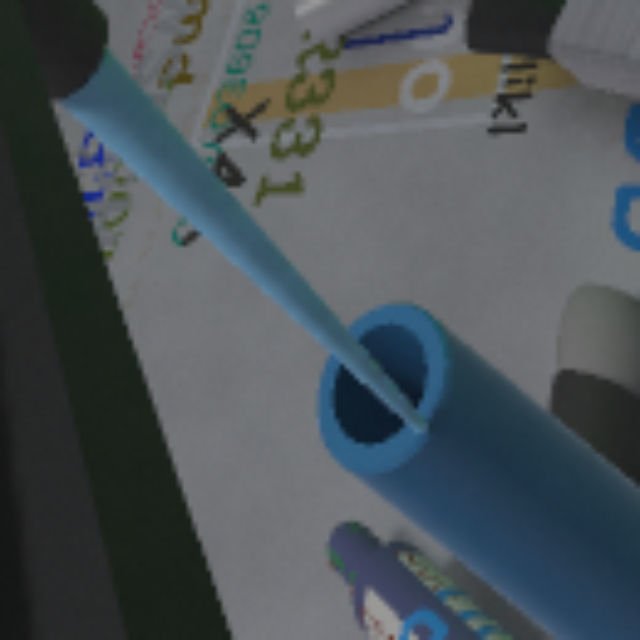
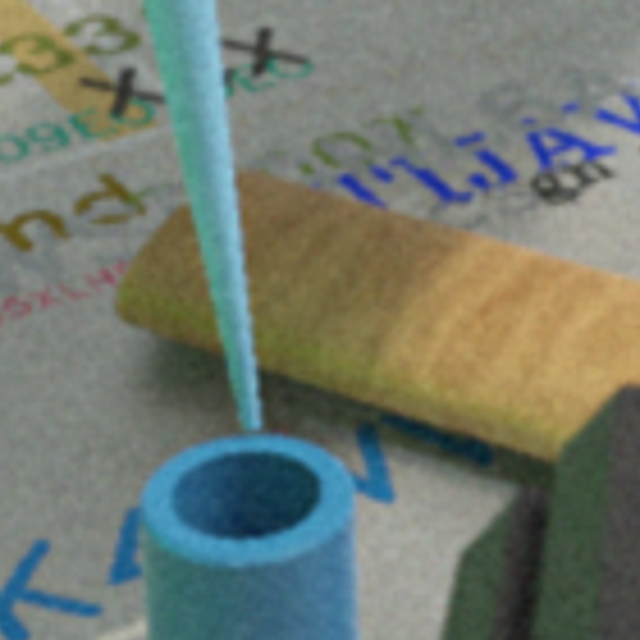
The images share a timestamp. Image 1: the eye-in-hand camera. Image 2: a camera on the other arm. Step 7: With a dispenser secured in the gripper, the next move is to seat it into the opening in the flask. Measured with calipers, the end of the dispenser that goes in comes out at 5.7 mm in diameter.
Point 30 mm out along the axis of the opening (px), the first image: x=126, y=175
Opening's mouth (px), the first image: x=379, y=382
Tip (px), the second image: x=251, y=426

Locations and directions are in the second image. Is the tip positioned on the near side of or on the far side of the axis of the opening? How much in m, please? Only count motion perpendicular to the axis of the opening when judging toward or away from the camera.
Far side, 0.007 m

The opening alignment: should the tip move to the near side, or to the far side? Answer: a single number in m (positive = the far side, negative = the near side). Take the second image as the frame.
-0.007

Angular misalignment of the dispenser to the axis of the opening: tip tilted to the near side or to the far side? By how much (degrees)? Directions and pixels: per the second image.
Near side, 2.3°
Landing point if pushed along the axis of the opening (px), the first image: x=426, y=431
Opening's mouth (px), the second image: x=247, y=494
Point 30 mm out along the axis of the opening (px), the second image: x=227, y=99
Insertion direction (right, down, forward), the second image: [-0.01, 0.92, 0.39]
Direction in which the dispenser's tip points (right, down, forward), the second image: [0.10, 0.92, 0.37]
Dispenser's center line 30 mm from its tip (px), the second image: x=184, y=36
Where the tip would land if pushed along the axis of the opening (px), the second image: x=252, y=433
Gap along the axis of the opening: 0.001 m

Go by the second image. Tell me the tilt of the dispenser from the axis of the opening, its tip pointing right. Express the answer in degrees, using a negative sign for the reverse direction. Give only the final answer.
5.9

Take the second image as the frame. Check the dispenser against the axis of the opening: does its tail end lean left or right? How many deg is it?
Left, 5.9°
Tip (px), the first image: x=421, y=427
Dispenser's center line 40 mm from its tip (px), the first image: x=104, y=97

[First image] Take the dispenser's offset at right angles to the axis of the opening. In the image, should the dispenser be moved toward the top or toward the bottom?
Top
